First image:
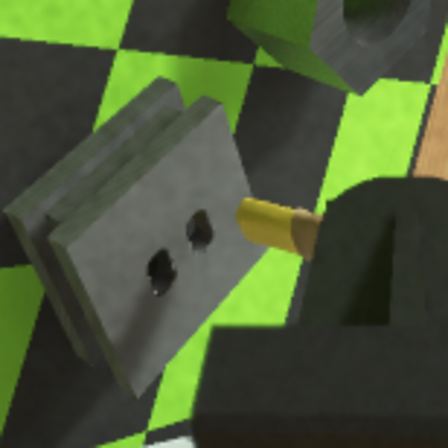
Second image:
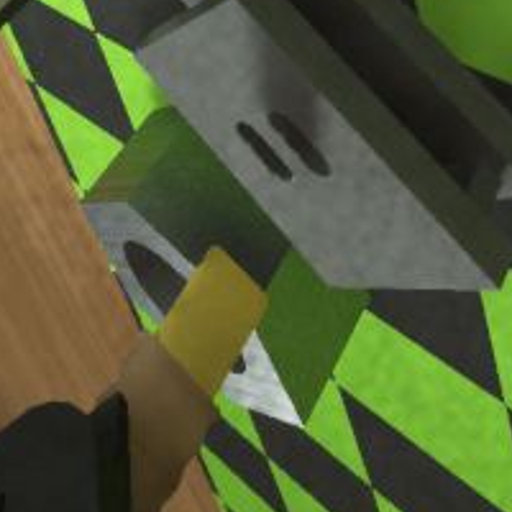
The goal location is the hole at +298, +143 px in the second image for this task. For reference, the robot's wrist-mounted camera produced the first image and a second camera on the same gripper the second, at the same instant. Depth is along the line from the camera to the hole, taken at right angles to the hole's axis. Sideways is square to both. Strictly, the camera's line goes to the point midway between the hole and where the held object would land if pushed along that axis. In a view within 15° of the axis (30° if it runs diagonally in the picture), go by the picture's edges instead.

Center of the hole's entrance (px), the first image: [162, 272]
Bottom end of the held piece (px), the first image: [247, 219]
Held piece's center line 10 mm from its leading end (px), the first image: [299, 233]
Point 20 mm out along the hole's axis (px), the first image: [252, 326]
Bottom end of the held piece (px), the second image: [241, 272]
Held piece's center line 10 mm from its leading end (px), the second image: [187, 359]
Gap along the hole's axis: 10.2 mm
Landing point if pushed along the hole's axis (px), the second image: [288, 195]
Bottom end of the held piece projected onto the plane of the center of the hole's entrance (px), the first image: [203, 196]
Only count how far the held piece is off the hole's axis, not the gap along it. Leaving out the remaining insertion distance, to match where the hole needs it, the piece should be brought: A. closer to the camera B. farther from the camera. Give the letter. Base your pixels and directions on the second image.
A
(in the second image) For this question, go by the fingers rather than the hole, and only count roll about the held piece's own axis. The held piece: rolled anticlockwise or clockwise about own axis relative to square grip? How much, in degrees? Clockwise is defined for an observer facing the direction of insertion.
20.6 degrees anticlockwise
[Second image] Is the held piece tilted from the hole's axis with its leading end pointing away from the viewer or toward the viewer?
Toward
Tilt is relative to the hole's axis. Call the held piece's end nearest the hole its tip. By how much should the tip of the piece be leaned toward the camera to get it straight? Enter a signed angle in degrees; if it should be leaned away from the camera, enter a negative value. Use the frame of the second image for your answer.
-9.4°
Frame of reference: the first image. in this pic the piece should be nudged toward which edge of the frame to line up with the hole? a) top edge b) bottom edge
b
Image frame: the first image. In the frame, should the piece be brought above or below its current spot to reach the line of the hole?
Below
